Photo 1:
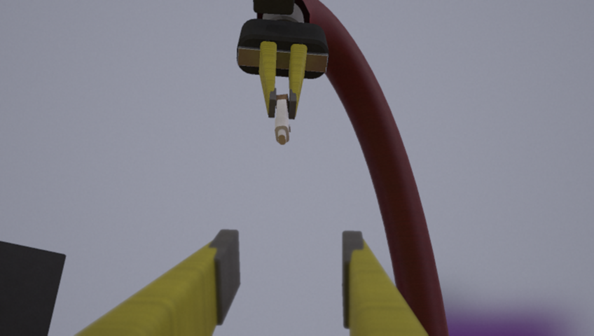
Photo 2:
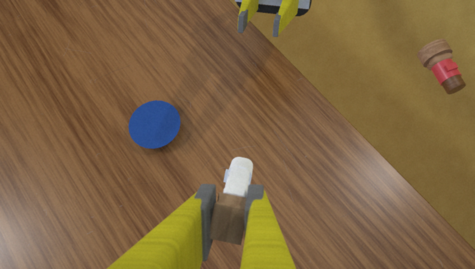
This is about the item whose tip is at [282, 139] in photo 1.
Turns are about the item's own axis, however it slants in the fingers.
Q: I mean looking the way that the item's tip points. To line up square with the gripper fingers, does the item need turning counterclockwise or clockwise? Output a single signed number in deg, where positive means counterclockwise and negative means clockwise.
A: 11

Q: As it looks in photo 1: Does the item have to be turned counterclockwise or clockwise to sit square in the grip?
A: Clockwise

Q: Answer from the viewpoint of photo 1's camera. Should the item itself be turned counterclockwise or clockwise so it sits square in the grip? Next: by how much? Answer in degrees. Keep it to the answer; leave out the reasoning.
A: Clockwise, 11 deg

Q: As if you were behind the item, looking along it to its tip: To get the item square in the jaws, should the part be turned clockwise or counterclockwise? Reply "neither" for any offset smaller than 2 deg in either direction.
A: Counterclockwise
